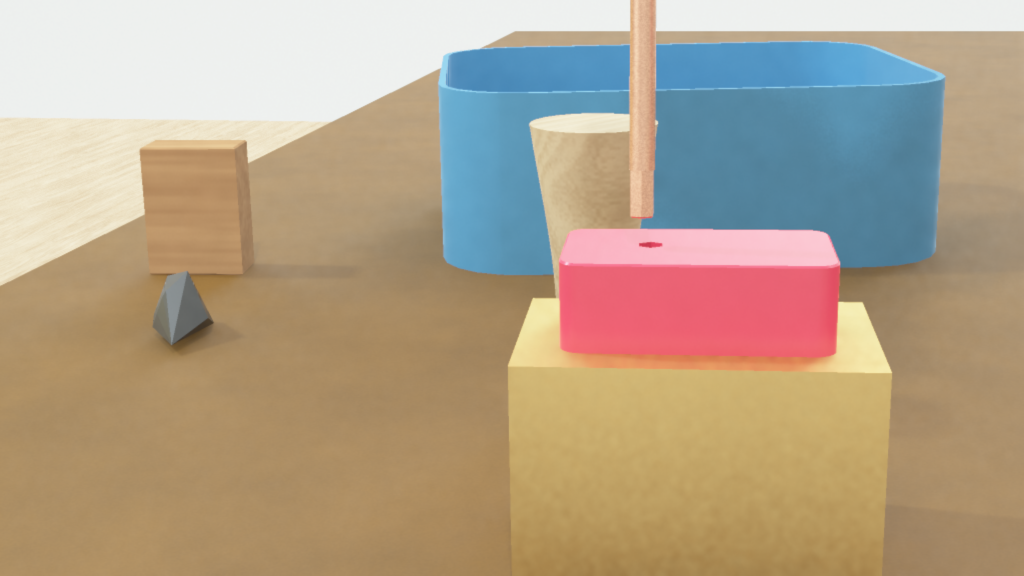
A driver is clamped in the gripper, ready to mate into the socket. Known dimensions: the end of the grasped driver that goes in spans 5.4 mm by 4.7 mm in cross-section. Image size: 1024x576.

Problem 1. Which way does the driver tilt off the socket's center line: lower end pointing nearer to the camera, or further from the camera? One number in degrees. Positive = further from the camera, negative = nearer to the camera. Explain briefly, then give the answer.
If it were straight, the driver would be seen about 78° from end-on
It's seen about 83° from end-on
Its top leans 83 - 78 = 5° further from the camera, so its lower end points nearer to the camera
=> -5

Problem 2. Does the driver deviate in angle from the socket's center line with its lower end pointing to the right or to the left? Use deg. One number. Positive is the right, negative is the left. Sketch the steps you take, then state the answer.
Lower end at x=641, y=217
30 mm back along its center line: x=642, y=73
If it were straight, that would be at x=642, y=74
The difference has a component of 0.2 px to the right
At about 4.86 px/mm, that's 0.2 / 4.86 = 0.0 mm
Its top leans asin(0.0 / 30) = 0° that way
=> 0

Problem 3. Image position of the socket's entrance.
x=650, y=244

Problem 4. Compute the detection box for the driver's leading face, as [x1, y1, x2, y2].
[630, 215, 653, 218]

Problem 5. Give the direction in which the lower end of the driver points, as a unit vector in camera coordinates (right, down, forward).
[0.01, 0.99, 0.16]

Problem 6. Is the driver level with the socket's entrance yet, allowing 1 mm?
No

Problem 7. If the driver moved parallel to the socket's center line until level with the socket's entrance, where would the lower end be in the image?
x=641, y=247
